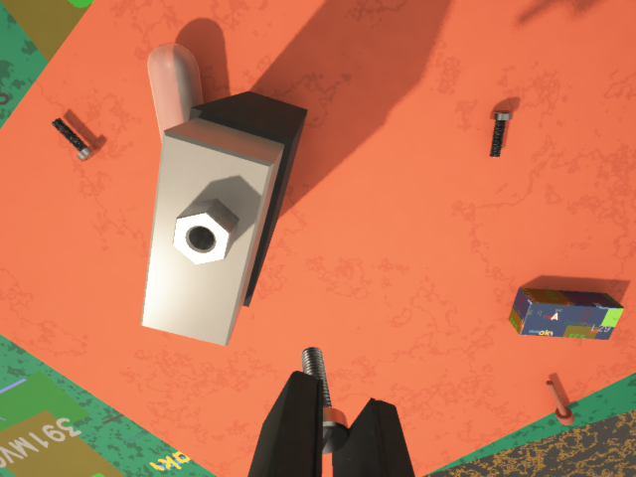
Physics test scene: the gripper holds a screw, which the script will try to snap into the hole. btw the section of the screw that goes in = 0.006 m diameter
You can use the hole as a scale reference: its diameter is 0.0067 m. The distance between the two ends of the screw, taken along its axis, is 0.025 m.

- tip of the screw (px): [311, 353]
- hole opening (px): [200, 239]
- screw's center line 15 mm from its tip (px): [318, 401]
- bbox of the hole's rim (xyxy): [187, 227, 213, 251]
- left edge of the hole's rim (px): [188, 235]
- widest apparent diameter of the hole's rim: 27 px
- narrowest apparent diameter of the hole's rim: 22 px
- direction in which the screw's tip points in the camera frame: [-0.13, -0.48, 0.87]
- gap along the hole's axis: 8 mm
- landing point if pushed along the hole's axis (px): [312, 335]
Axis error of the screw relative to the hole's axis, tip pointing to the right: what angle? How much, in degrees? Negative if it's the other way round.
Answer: -10
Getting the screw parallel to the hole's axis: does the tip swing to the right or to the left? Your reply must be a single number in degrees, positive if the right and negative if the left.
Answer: 10
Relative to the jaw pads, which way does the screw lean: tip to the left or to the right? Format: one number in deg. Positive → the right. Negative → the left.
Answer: -10
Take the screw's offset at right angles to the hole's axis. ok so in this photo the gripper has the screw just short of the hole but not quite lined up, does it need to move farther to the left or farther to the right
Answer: farther to the left
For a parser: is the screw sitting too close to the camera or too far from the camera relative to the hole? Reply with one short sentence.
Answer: It is too far from the camera.
